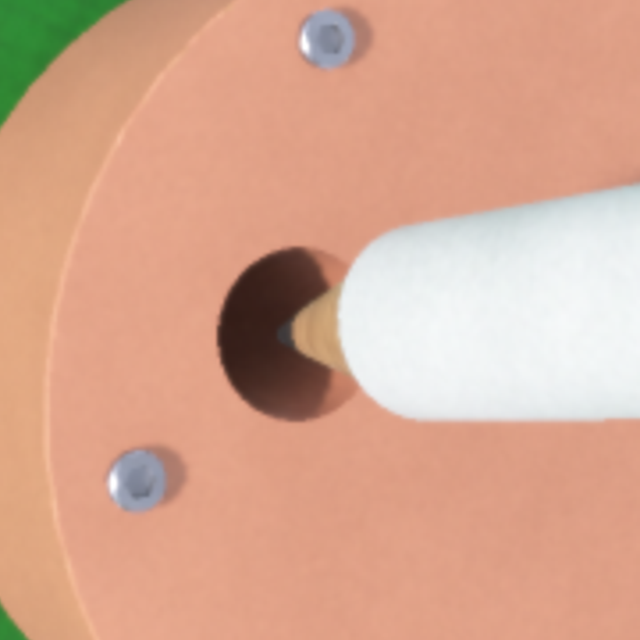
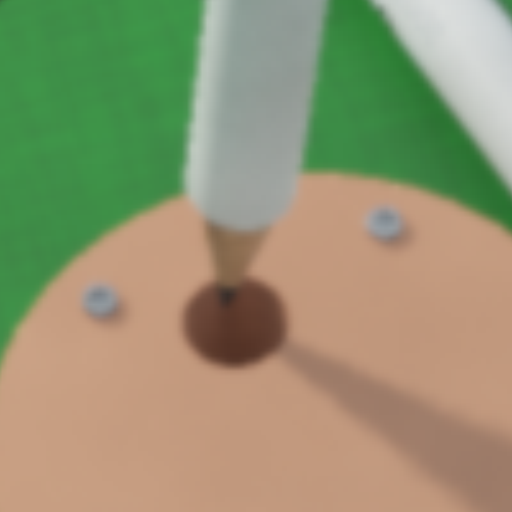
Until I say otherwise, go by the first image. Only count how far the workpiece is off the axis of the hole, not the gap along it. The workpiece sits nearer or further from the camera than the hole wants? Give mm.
Nearer, 2.2 mm.
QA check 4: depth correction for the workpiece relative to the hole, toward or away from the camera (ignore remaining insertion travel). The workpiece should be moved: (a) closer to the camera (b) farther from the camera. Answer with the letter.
b
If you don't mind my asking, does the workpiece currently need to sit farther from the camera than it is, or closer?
farther
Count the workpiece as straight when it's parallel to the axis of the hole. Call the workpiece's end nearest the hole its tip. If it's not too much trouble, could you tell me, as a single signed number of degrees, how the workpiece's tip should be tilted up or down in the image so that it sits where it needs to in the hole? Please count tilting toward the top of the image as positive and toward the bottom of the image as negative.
+7°
